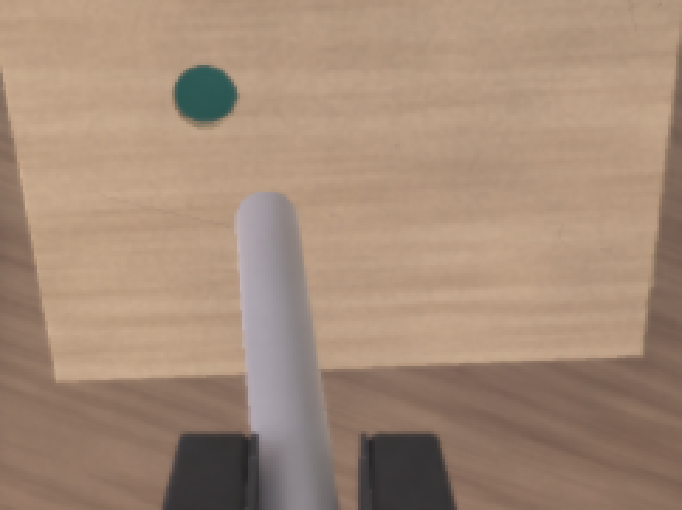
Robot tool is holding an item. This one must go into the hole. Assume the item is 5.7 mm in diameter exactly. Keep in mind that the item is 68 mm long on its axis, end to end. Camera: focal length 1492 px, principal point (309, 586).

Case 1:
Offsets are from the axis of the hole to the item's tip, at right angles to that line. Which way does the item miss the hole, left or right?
right
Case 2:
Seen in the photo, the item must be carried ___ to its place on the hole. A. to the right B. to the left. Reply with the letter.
B
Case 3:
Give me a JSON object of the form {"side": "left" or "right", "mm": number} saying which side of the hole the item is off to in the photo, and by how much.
{"side": "right", "mm": 6}
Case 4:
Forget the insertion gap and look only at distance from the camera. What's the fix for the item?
Move it away from the camera.
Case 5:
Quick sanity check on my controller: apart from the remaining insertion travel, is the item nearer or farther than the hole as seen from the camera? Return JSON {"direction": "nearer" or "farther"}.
{"direction": "nearer"}
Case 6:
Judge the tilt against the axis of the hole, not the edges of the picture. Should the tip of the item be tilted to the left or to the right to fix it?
The tip should be tilted to the right.
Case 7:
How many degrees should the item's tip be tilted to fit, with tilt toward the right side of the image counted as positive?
3°
